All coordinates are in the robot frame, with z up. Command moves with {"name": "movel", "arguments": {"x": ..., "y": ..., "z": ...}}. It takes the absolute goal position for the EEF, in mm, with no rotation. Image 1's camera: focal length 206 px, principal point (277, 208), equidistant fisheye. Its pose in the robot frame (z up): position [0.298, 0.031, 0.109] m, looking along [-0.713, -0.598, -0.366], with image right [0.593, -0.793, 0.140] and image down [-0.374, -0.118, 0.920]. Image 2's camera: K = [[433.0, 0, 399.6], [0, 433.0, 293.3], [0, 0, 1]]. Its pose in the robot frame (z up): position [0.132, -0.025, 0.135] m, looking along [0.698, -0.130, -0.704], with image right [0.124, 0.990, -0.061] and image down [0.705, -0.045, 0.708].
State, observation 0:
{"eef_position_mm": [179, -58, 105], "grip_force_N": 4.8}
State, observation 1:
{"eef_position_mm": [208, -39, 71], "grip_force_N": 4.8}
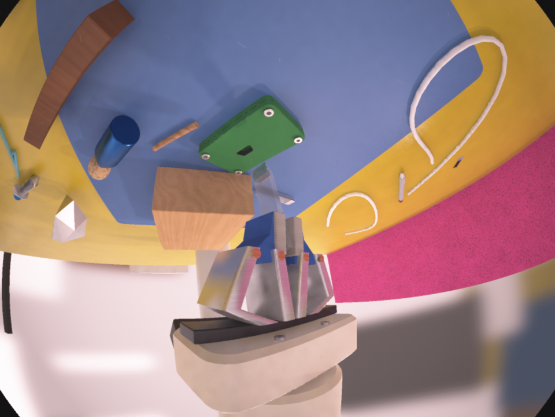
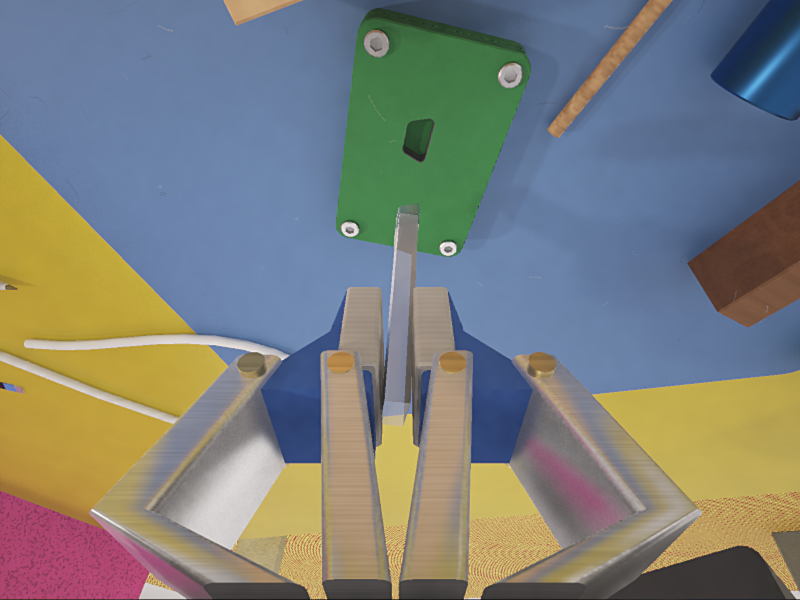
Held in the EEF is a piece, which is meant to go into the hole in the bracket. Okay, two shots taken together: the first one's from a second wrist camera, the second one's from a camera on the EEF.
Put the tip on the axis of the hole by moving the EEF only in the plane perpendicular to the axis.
{"name": "movel", "arguments": {"x": 196, "y": -36, "z": 71}}
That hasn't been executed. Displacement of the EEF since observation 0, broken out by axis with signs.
[29, 19, -34]
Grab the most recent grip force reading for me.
4.8 N
